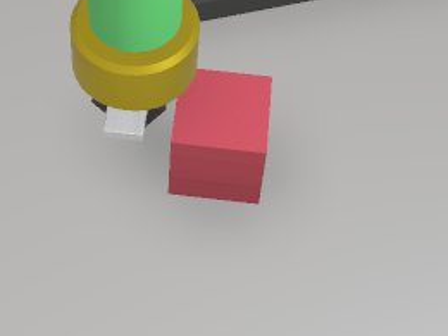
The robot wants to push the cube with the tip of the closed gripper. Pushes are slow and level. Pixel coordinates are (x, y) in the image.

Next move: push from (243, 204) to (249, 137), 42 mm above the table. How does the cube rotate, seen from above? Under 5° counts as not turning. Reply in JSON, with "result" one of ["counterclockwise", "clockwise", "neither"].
{"result": "counterclockwise"}
